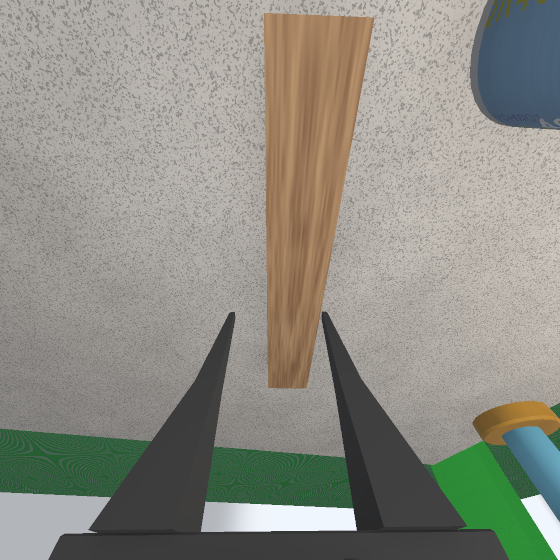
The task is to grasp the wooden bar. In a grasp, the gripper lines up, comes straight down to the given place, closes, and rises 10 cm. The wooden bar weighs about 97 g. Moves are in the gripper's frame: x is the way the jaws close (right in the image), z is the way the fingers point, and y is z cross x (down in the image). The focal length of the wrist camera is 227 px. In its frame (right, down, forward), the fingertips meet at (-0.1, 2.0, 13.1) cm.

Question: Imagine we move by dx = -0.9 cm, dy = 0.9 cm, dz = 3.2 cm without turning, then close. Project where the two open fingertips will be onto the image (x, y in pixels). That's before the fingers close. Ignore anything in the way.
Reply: (230, 291) and (300, 291)

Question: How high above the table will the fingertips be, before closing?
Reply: 1.3 cm

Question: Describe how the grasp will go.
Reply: A finger hits the wooden bar on the way in.
